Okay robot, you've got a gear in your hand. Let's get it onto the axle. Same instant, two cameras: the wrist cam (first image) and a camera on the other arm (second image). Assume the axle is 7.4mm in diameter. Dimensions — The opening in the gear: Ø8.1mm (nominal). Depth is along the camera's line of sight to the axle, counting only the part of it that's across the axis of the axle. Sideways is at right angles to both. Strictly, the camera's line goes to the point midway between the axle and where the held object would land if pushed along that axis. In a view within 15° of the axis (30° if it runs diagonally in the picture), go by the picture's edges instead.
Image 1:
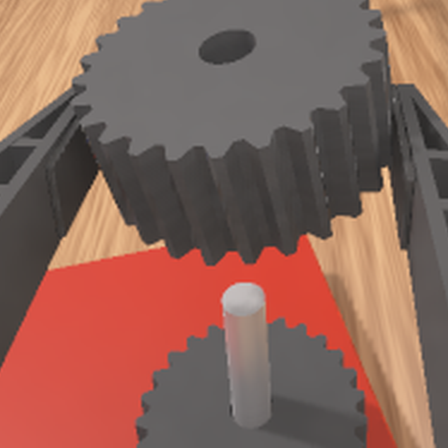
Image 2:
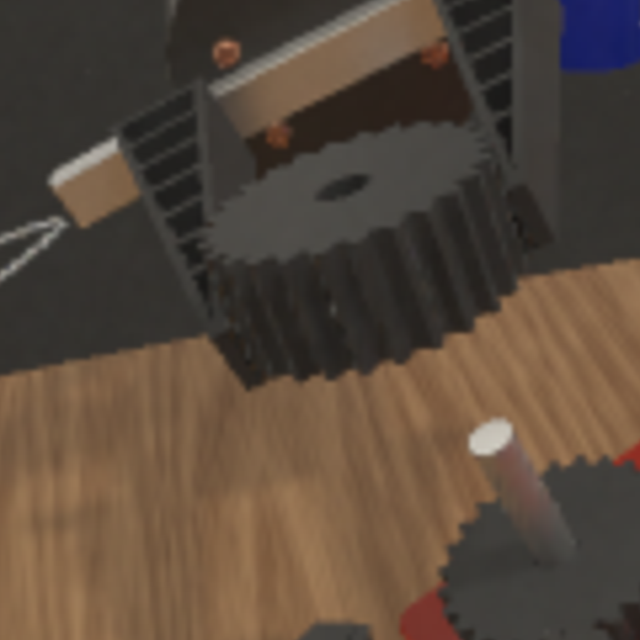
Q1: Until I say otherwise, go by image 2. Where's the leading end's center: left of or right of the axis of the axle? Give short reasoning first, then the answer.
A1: Leading end at (385, 300), axle at (490, 437)
Gap along the axis ≈ 31.2 mm
Pushed straight on, it lands at (471, 447)
Its miss has a component of 21.3 px left
Scale that way ≈ 6.43 px/mm
Offset = 21.3 / 6.43 = 3.3 mm
=> Left
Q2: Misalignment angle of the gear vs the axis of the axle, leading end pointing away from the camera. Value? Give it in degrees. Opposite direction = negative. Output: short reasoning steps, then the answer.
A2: Leading end at (385, 300)
10 mm back along its center line: (362, 240)
If it were straight, that would be at (355, 248)
The difference has a component of 4.6 px farther from the camera
At about 3.46 px/mm, that's 4.6 / 3.46 = 1.3 mm
Its back end leans asin(1.3 / 10) = 7° that way, so its leading end points closer to the camera
=> -7
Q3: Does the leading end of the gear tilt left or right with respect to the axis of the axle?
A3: Left
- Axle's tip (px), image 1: (243, 298)
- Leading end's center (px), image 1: (253, 144)
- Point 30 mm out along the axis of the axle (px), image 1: (232, 152)
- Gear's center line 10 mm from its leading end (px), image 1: (240, 94)
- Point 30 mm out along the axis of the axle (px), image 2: (409, 295)
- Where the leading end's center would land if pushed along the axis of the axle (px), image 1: (262, 297)
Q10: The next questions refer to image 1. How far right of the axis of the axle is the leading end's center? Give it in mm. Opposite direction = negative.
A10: 3.3
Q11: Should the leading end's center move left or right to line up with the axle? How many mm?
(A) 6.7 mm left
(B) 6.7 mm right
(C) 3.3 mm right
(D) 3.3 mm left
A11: D
